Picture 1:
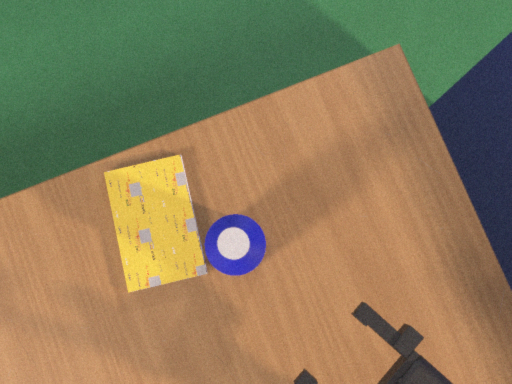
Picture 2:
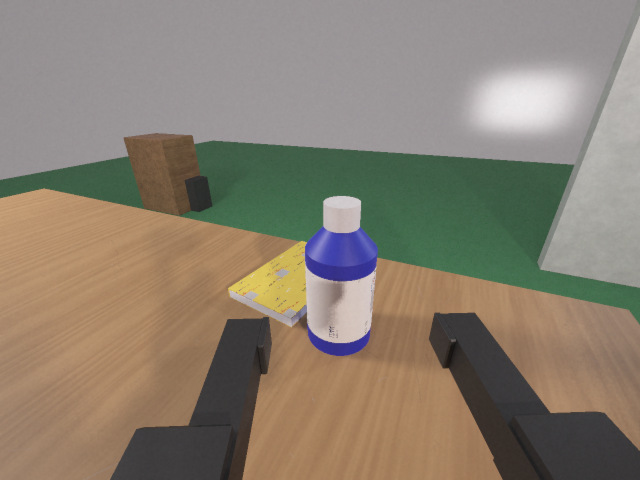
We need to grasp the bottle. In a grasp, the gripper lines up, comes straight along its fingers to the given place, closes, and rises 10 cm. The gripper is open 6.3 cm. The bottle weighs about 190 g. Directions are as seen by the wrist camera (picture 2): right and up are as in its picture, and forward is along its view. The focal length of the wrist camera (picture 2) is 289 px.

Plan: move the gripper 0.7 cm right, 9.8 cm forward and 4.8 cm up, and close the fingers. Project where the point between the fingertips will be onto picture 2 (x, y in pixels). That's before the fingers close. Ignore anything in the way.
[346, 220]

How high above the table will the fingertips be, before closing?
11.7 cm

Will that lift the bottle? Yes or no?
No

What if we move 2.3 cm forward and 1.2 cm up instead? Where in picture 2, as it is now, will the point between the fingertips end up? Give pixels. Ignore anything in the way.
[346, 286]

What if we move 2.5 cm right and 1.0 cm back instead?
[425, 336]
